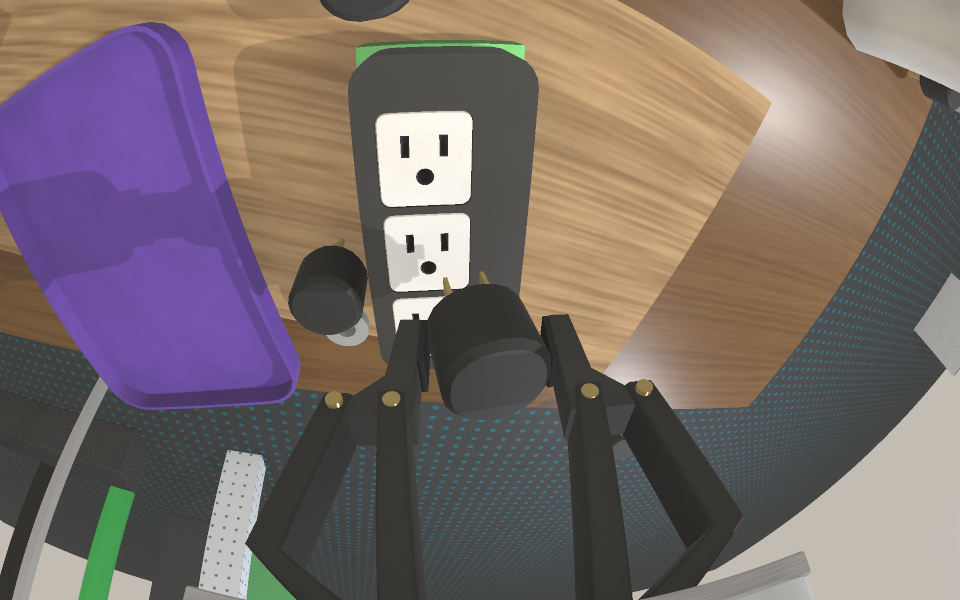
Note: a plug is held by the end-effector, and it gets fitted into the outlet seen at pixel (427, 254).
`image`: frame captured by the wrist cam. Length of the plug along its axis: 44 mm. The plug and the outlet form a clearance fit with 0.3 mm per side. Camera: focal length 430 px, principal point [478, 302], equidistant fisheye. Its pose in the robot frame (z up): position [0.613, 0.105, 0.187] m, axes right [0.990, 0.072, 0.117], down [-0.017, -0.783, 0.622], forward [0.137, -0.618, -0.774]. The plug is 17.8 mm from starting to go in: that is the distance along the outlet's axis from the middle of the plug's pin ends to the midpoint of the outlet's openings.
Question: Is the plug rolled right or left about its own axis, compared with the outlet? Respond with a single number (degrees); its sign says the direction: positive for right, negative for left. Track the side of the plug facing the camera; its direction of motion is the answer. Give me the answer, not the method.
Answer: -2.2
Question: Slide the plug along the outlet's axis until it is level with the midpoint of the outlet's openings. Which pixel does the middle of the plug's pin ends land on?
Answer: [459, 265]
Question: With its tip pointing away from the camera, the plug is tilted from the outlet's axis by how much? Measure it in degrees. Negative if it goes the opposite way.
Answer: -0.7
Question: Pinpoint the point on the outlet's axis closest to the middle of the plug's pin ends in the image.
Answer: [429, 282]
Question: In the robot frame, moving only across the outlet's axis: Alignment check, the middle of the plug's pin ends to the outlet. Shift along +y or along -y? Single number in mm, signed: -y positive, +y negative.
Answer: -4.7
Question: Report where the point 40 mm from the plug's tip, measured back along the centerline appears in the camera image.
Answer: [495, 377]
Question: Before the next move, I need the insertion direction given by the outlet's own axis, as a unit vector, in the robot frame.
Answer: [0.00, 0.00, -1.00]
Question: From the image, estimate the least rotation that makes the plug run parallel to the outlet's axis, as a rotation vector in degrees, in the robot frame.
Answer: [0, -8, 0]
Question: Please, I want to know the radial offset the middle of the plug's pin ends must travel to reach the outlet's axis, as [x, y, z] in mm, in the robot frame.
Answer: [-12.1, 4.7, 0.0]
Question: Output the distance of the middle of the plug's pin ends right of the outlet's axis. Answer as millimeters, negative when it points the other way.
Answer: 11.6
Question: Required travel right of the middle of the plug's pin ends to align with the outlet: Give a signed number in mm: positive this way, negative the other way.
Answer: -11.6
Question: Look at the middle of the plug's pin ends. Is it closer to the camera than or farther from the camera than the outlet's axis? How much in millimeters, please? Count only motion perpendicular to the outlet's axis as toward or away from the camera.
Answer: Farther, 6.0 mm
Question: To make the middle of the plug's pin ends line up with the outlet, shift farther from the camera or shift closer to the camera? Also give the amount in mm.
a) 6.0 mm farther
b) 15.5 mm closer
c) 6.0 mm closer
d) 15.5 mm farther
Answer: c
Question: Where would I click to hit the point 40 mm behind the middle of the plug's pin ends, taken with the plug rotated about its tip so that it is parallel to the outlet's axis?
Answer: [476, 379]
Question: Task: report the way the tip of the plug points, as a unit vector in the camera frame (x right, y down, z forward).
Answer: [-0.25, -0.61, 0.75]
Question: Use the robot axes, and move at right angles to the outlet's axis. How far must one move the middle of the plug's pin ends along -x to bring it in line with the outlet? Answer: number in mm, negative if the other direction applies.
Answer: 12.1
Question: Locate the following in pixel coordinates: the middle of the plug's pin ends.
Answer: [463, 293]
